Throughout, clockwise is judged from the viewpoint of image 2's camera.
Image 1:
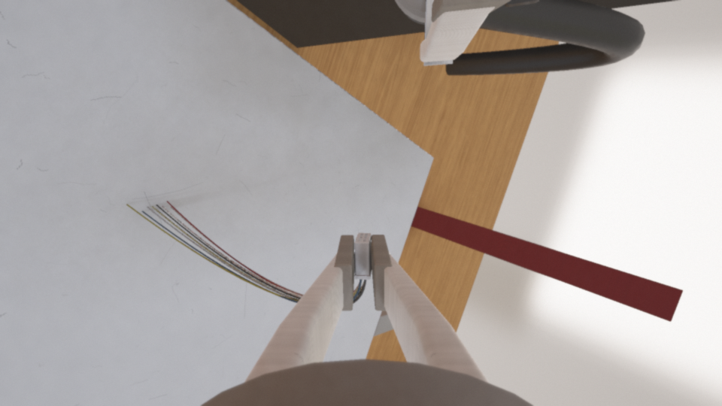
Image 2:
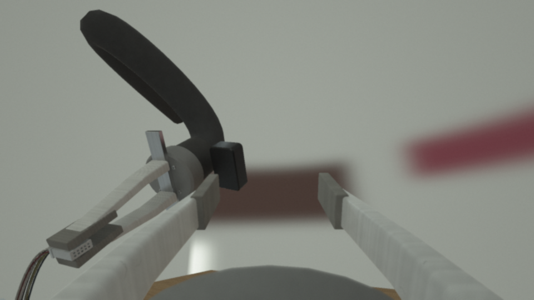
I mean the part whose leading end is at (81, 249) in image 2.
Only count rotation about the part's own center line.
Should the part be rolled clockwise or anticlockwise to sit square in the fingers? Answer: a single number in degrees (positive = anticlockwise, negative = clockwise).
+6
